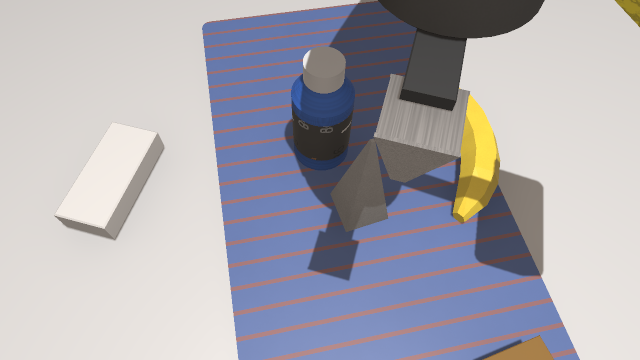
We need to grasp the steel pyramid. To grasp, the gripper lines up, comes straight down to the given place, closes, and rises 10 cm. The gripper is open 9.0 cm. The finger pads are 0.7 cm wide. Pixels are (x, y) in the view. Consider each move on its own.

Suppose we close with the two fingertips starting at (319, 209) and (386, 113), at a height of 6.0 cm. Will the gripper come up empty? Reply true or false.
true

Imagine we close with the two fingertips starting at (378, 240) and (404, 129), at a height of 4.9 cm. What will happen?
The fingers miss it, and close on air.

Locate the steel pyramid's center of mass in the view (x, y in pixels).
(361, 191)
